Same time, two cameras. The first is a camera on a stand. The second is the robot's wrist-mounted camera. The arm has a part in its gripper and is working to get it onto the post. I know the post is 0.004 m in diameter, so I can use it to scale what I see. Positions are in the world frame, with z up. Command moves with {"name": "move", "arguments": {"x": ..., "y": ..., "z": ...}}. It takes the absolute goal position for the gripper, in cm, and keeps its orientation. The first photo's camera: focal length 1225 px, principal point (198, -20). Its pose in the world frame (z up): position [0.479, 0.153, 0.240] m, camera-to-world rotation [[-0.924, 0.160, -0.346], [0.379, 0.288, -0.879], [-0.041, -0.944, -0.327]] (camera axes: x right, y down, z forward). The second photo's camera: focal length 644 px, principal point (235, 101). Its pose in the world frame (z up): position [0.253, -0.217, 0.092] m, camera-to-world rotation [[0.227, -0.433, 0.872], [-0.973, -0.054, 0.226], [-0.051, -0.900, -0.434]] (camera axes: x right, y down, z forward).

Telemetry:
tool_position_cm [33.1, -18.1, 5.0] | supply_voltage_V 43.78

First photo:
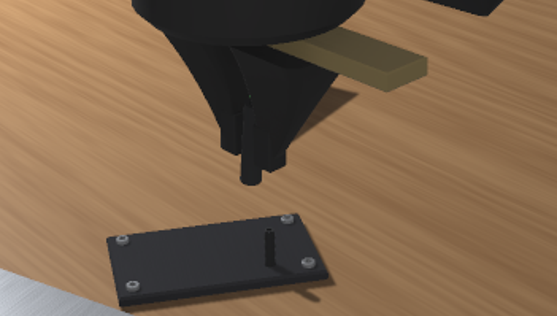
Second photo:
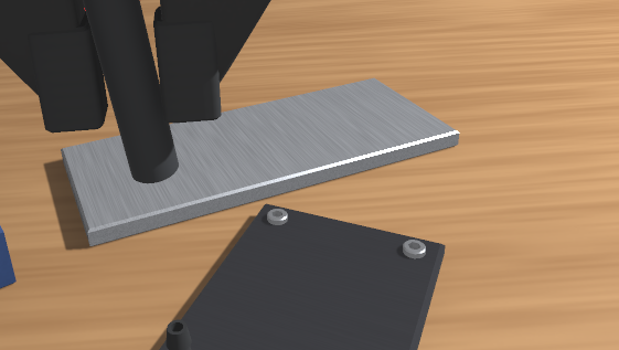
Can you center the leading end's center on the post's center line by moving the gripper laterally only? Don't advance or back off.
{"name": "move", "arguments": {"x": 32.3, "y": -18.5, "z": 5.0}}

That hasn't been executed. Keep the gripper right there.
{"name": "move", "arguments": {"x": 33.1, "y": -18.1, "z": 5.0}}
